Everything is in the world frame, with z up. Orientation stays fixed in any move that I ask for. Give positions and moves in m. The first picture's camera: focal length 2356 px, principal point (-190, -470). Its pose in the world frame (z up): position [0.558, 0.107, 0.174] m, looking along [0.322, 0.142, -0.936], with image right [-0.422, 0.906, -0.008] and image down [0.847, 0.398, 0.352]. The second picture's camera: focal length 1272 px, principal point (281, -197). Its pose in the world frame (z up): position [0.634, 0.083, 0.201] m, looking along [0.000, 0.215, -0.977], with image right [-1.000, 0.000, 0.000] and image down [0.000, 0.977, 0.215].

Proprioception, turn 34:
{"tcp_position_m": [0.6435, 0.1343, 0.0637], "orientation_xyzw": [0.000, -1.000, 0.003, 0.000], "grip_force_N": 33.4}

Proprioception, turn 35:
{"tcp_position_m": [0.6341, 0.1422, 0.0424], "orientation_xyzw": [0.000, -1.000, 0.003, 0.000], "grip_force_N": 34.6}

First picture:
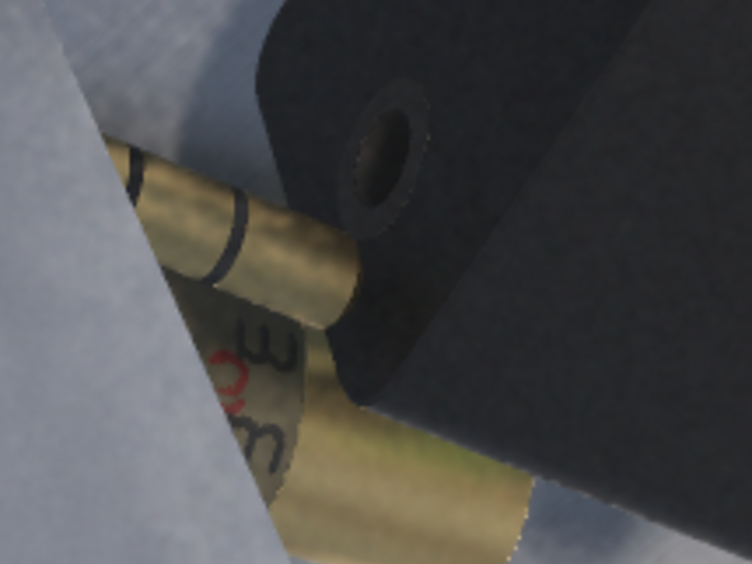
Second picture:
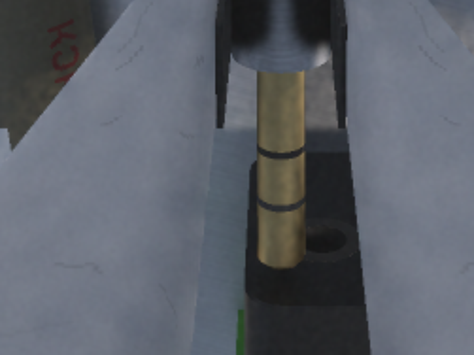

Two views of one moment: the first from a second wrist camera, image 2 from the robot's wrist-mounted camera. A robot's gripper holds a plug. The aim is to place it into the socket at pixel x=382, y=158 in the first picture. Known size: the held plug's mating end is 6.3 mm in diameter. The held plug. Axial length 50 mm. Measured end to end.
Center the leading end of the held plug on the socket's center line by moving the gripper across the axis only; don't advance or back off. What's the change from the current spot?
[-0.0057, 0.0000, -0.0073]

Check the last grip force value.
34.6 N

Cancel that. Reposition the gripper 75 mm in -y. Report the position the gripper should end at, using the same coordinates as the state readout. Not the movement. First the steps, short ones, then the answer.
Now at [0.6341, 0.1422, 0.0424]
Move by [0.0000, -0.0750, 0.0000]
x: 0.6341 + 0.0000 = 0.6341
y: 0.1422 - 0.0750 = 0.0672
z: 0.0424 + 0.0000 = 0.0424
Final answer: [0.6341, 0.0672, 0.0424]
